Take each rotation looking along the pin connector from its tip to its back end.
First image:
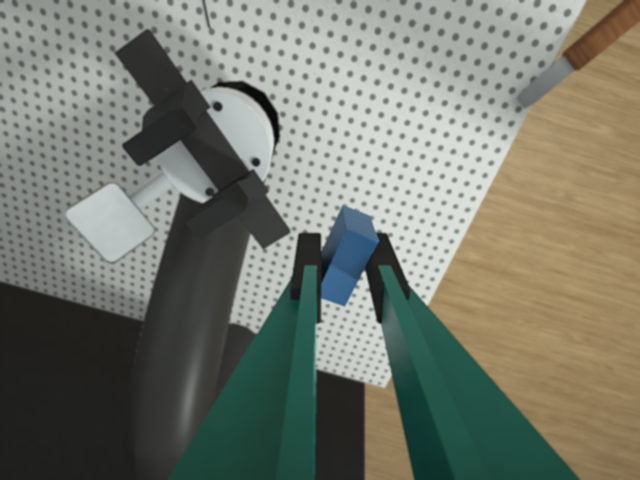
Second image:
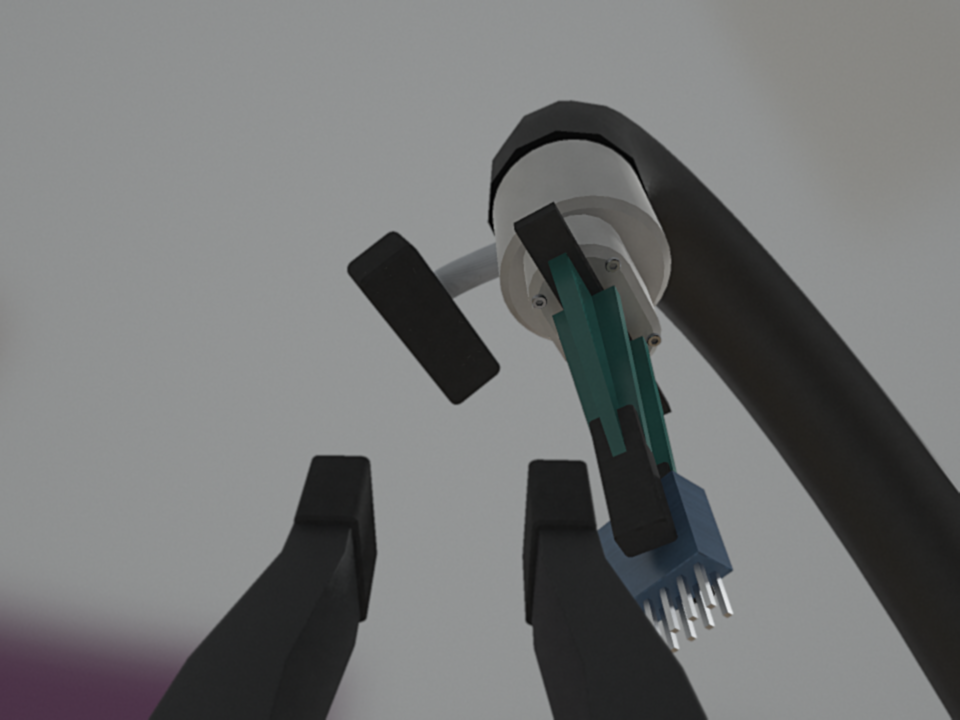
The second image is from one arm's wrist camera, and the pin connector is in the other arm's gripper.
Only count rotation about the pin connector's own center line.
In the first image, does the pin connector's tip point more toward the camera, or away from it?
Away
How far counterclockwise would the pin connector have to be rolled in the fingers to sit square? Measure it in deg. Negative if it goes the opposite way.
-22
